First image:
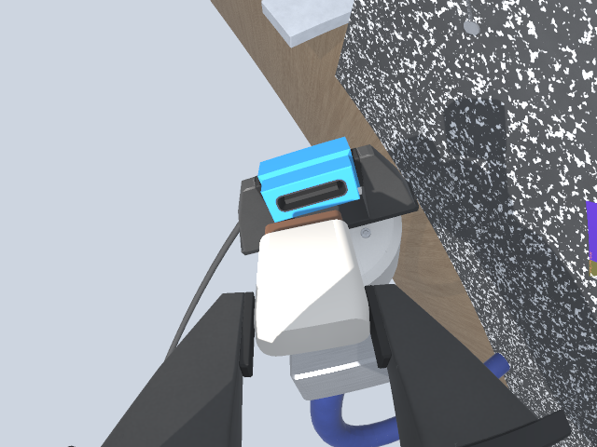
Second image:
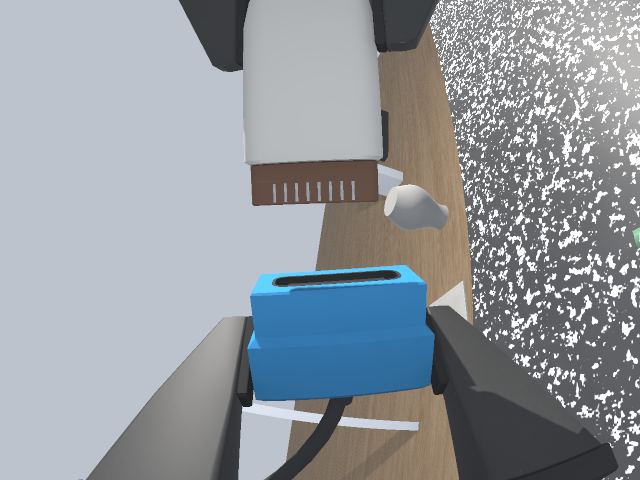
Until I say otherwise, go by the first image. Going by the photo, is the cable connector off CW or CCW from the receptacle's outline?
It's off 5° CW.

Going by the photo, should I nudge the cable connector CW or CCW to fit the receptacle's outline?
Nudge it 5° CCW.

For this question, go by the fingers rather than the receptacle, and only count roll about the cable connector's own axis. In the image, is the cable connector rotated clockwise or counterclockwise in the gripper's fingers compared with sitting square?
counterclockwise

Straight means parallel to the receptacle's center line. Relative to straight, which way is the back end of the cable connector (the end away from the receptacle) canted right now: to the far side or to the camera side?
Camera side

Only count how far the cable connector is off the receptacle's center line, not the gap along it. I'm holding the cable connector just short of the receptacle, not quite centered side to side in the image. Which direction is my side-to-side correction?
Rightward.

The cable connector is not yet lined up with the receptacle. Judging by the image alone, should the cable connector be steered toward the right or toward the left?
Toward the right

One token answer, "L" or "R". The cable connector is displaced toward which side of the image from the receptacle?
L
